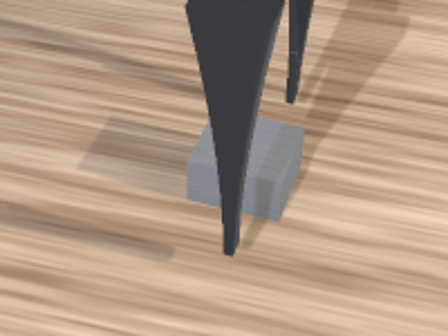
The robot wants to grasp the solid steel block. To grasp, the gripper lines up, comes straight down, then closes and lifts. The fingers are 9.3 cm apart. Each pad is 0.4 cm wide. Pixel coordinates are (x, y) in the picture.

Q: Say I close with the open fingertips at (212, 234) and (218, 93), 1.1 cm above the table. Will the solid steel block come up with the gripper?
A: Yes
